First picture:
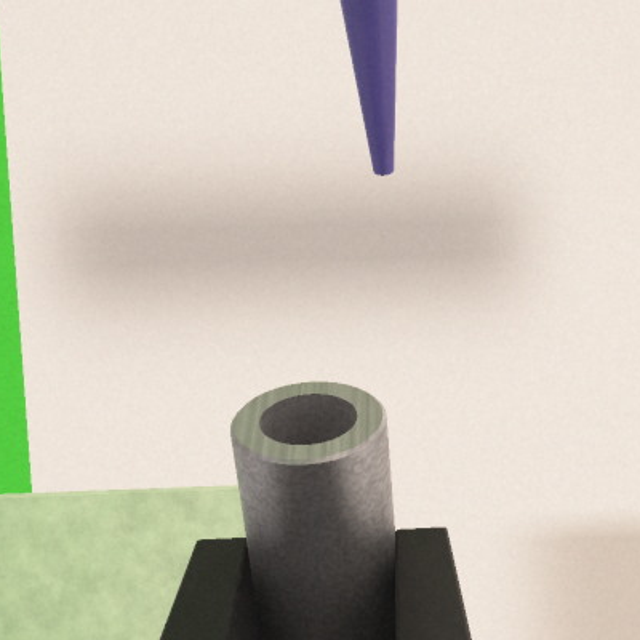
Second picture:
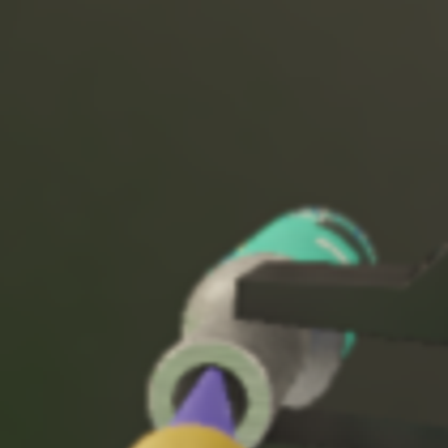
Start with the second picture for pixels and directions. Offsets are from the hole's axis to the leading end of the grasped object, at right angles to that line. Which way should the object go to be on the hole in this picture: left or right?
left

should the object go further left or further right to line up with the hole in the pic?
further left

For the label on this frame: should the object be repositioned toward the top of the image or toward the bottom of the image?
Bottom

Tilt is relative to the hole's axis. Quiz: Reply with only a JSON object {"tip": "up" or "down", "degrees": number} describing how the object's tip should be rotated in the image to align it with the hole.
{"tip": "down", "degrees": 2}

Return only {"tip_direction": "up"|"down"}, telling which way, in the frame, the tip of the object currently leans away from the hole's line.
{"tip_direction": "up"}

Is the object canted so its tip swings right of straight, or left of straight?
Left

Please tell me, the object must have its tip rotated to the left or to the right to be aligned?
To the right.

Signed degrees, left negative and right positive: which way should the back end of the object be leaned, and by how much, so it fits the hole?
-8°
